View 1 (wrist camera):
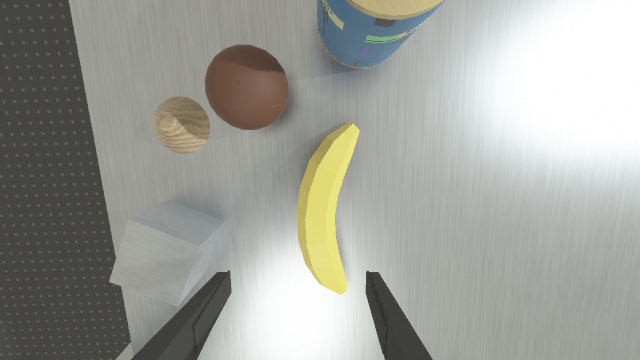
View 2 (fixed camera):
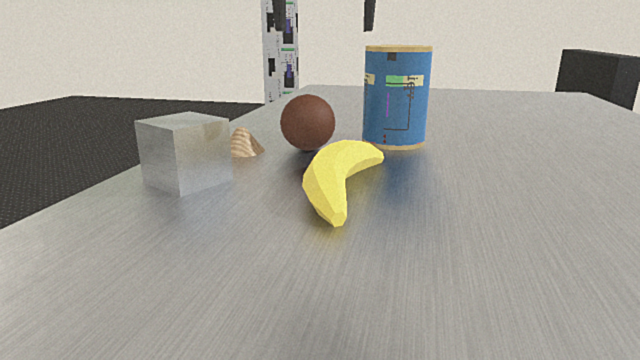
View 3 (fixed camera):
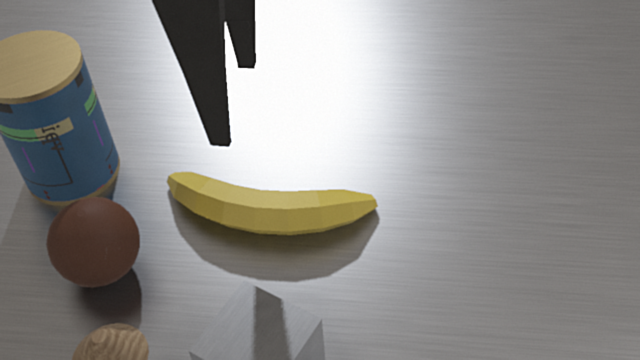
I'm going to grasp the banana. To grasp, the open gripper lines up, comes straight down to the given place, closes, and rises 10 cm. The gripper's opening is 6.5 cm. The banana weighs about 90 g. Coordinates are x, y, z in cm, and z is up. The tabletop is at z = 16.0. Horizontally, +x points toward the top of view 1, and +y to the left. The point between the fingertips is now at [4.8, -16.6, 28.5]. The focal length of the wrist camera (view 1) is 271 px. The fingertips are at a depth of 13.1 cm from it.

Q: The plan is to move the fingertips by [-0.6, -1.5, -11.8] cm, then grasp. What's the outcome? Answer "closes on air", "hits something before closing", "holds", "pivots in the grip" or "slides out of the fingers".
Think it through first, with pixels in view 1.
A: Open fingertips: [289, 215] and [360, 216]
Their height above the table: 0.8 cm
Way in: clear.
The fingers overlap it by 2.2 cm from their tips.
Width at the pads: 3.4 cm
Once gripped, the pads press on it head-on.
Weight: about 90 g
Center of mass: [323, 214], 0.7 cm horizontally from the middle of where it's gripped
The pads can hold that.
Answer: holds

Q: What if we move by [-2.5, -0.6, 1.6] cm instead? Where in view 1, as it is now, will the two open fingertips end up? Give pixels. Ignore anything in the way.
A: [236, 354] and [384, 354]

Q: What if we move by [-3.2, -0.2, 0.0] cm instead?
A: [239, 339] and [367, 339]

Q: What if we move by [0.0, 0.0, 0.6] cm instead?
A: [227, 288] and [367, 288]

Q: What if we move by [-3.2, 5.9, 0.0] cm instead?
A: [116, 339] and [245, 339]
